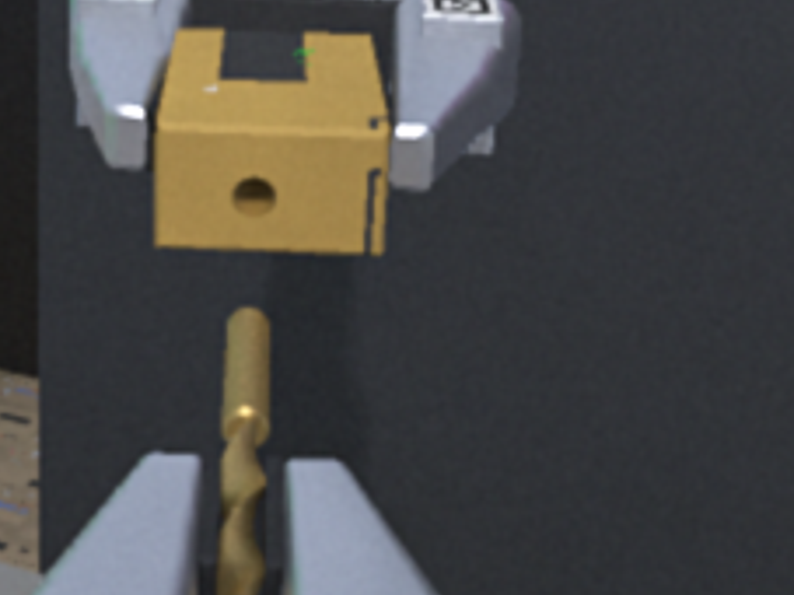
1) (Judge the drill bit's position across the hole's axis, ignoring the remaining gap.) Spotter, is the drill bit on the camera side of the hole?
No
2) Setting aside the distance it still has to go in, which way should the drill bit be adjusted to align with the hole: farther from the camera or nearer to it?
Nearer
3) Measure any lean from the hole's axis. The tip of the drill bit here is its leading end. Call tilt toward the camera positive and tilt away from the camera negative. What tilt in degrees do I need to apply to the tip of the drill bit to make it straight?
+3°
